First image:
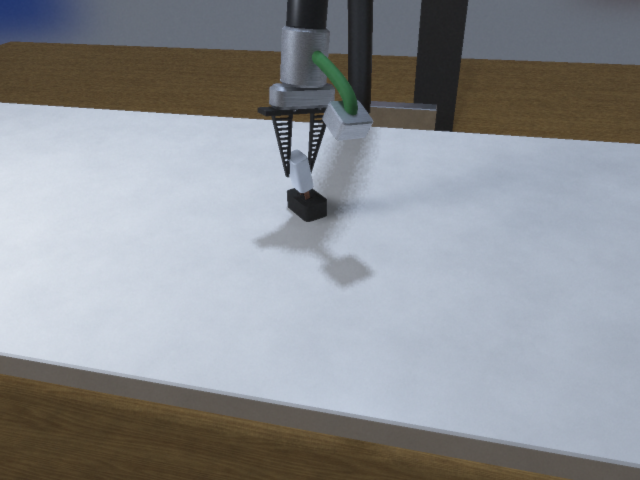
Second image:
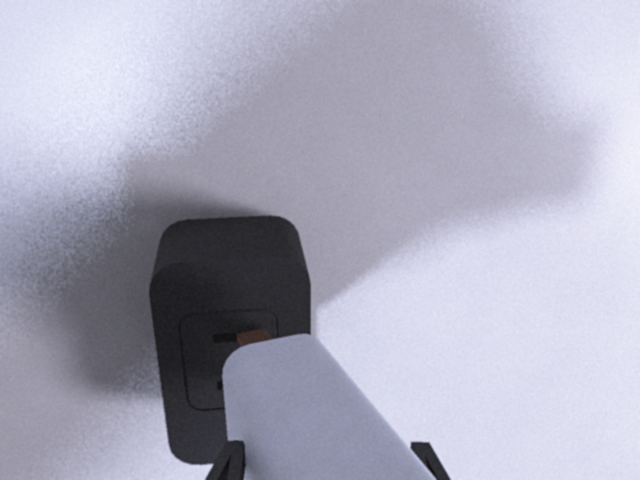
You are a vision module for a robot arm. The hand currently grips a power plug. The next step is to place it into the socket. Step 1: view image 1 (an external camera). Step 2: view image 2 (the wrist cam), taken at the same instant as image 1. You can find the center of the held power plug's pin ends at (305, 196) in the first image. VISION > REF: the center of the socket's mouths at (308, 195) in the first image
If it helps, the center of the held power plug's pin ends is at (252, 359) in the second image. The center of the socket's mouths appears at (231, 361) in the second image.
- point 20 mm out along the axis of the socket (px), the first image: (307, 182)
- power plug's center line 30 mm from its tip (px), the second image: (297, 437)
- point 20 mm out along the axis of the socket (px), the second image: (231, 422)
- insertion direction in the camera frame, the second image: [-0.13, -0.42, 0.90]
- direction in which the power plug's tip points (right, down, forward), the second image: [-0.36, -0.29, 0.88]
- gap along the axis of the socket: 1.6 mm
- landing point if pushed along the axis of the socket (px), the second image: (252, 355)
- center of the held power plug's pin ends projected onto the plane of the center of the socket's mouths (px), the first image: (305, 197)

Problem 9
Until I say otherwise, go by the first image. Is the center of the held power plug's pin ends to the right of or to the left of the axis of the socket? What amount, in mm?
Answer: left, 3.4 mm

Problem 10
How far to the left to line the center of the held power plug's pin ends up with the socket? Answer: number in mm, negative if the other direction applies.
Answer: -3.4

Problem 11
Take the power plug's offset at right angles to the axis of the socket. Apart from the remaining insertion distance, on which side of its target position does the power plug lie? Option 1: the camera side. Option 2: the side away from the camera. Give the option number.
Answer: 1

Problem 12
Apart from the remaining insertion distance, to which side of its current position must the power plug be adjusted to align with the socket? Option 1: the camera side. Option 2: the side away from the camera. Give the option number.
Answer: 2

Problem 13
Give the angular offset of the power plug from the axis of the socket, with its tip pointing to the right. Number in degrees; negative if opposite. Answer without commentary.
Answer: 9

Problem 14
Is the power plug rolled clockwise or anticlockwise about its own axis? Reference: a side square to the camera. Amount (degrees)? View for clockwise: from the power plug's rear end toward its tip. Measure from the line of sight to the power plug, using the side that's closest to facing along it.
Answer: Unclear from this view: somewhere between 9° anticlockwise and 51° anticlockwise. I'd look again from closer, or from another side.

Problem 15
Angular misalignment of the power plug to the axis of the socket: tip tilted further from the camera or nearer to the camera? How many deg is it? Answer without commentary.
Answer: further, 13°

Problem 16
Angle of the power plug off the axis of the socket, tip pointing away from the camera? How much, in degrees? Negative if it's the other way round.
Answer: 13

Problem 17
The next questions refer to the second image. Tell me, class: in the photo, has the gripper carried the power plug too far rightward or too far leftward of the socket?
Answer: It has carried it too far rightward.

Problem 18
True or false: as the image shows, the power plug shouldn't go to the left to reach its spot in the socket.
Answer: False
